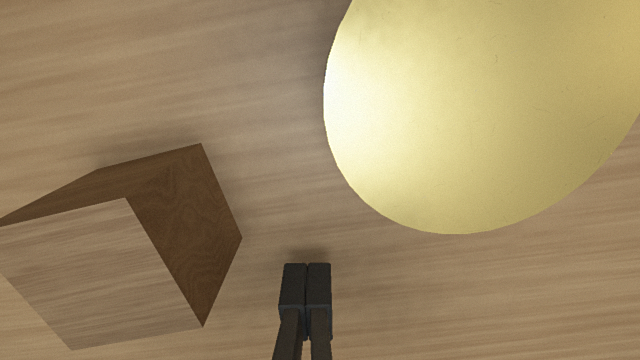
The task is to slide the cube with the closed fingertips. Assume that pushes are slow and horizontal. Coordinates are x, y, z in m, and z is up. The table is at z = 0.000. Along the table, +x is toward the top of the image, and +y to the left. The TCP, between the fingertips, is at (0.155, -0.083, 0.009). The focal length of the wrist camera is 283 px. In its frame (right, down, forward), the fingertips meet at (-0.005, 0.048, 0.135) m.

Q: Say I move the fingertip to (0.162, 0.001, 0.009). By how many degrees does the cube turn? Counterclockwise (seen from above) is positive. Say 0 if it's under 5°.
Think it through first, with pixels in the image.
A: The push goes from (308, 280) to (129, 268).
In the image, it goes mostly left.
The center of mass is at (142, 236). Projected to the push's height, it's at (163, 216).
The push's line passes below the center of mass.
Pushing left, below the center of mass, turns it clockwise.
Answer: -16

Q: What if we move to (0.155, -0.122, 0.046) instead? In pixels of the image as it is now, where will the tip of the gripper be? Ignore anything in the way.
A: (412, 357)

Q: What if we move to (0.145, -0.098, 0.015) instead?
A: (341, 307)

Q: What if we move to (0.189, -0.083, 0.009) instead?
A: (307, 221)
